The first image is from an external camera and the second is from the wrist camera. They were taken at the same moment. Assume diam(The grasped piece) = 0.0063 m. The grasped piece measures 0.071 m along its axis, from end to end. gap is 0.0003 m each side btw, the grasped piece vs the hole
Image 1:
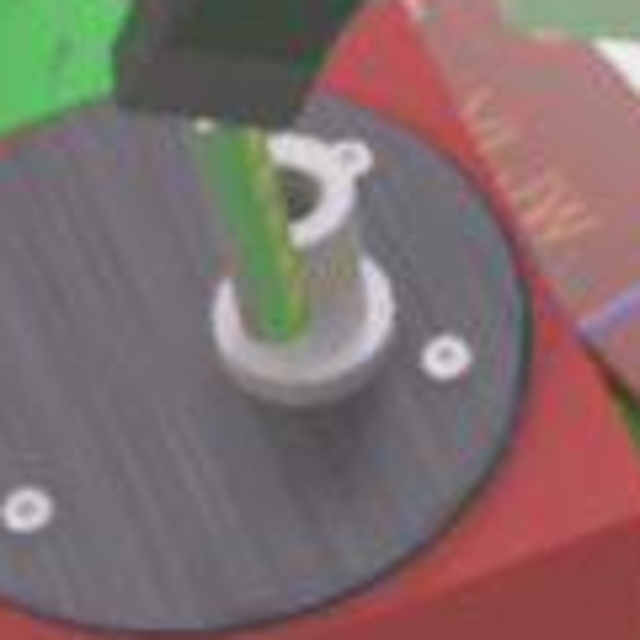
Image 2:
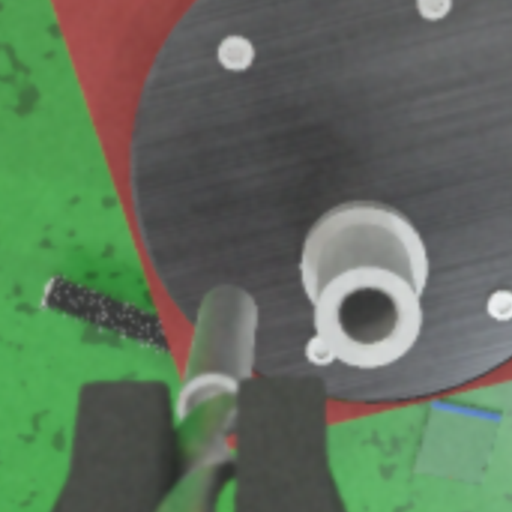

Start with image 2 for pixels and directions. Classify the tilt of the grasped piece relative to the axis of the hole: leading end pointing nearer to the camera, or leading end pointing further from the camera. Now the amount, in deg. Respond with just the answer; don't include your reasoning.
Further, 3°

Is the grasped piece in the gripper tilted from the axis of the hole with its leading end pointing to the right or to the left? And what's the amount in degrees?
Left, 2°
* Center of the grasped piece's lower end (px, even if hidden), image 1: [277, 320]
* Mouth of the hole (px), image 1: [283, 191]
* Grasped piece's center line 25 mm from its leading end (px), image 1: [229, 144]
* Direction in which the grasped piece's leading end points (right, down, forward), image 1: [-0.01, 0.58, 0.81]
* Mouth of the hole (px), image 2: [368, 317]
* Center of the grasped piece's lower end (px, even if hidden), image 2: [228, 310]
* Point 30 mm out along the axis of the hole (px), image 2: [376, 425]
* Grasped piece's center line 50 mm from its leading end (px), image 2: [200, 492]
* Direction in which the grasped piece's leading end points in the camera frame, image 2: [-0.10, -0.33, 0.94]
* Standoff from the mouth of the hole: 2.6 mm
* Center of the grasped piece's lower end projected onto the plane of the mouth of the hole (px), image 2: [230, 302]
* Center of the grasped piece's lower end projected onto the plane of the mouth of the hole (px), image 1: [280, 337]

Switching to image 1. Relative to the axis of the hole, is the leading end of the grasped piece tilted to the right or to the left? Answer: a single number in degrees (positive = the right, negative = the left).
3

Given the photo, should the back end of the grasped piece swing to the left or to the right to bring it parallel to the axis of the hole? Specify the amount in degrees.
Right, 3°

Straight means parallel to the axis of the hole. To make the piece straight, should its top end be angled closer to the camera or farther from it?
It should be angled closer to the camera.
